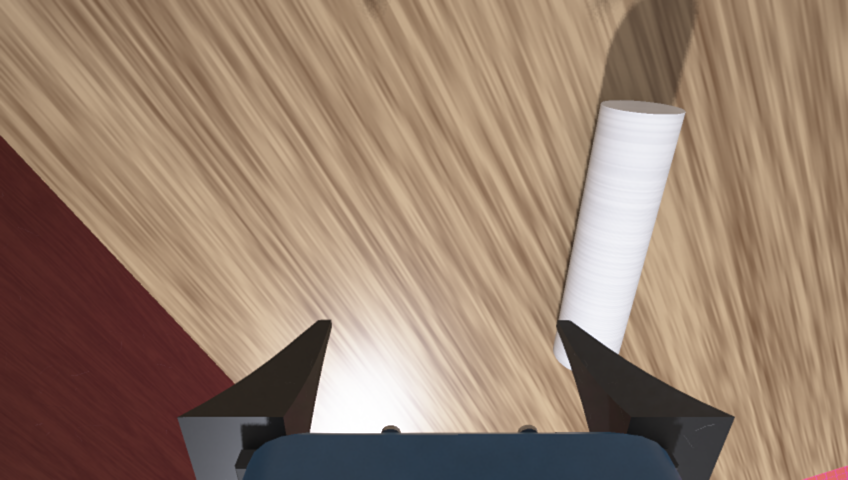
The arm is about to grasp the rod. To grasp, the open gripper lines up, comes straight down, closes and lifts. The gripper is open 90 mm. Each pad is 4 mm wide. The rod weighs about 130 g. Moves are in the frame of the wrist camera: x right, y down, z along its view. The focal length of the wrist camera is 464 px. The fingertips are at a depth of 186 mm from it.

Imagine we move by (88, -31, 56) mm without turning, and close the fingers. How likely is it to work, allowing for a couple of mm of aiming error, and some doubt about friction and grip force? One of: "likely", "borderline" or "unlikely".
likely

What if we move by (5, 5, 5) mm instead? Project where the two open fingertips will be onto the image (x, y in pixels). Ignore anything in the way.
(345, 332) and (564, 332)

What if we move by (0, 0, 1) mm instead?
(332, 322) and (555, 322)

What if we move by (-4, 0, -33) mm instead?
(298, 340) and (572, 341)

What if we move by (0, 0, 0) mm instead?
(331, 323) and (556, 323)
